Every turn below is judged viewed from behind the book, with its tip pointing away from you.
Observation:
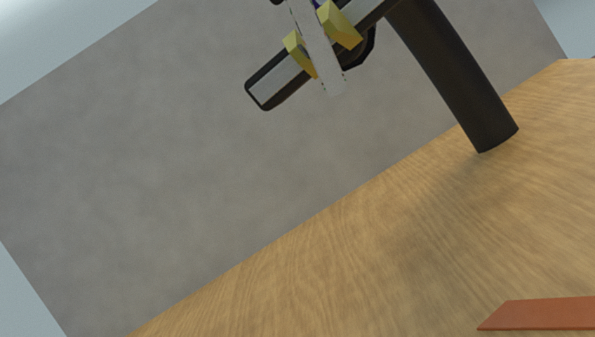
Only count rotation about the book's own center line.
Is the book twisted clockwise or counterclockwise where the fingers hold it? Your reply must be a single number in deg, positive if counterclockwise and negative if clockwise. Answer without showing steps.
16
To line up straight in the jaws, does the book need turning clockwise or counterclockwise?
Clockwise
